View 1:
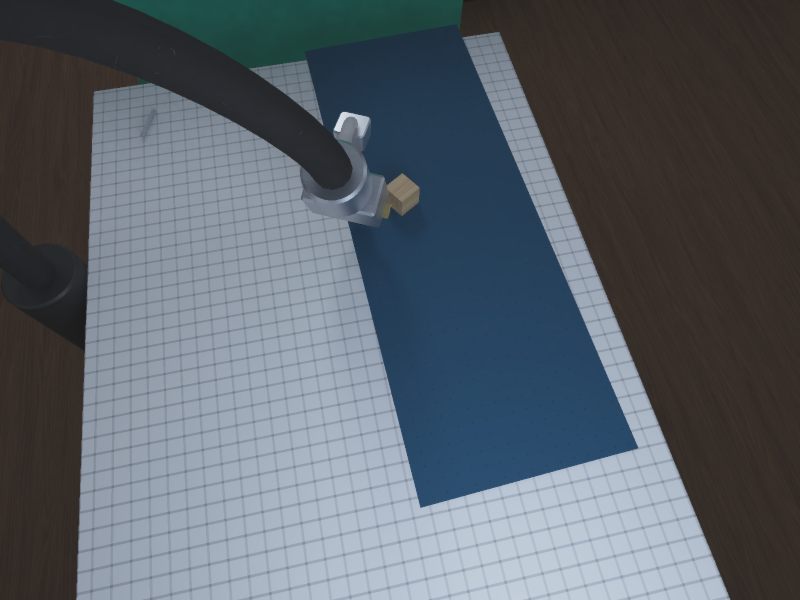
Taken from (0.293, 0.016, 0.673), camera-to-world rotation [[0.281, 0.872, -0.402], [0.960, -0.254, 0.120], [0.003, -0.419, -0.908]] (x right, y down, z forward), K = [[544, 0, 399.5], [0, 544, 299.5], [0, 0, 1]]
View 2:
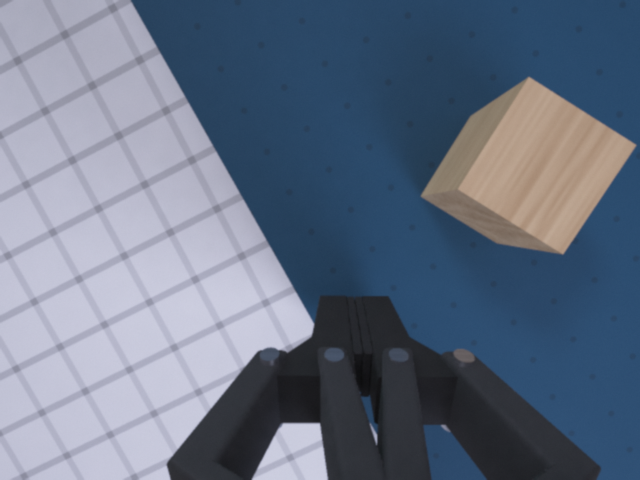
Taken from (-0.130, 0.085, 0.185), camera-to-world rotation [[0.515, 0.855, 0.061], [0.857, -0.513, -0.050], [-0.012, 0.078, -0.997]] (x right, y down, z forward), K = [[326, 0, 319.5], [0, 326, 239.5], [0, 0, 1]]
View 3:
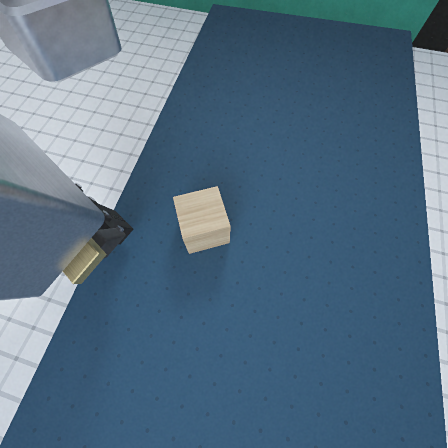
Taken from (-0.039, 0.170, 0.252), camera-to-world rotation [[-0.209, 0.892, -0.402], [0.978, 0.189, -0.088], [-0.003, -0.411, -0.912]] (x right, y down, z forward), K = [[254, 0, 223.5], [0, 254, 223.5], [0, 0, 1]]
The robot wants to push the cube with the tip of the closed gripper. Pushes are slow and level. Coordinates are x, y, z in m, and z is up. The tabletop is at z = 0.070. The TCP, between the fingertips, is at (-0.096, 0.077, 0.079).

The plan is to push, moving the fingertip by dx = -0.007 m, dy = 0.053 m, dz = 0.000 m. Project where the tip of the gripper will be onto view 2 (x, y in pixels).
(485, 213)

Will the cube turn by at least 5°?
Yes.

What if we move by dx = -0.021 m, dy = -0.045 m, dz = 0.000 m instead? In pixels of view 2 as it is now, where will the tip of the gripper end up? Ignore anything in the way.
(206, 330)
